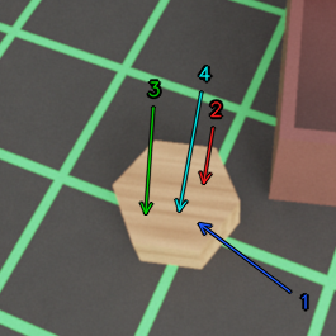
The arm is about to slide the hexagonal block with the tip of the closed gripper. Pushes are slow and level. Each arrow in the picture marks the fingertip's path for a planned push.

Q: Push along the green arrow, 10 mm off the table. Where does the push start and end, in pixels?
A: From (153, 107) to (145, 213)

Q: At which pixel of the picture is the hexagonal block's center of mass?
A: (178, 204)

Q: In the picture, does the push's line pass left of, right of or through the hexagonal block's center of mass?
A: Left of it

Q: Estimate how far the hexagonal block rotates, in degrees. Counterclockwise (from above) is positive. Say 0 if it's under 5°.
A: 35
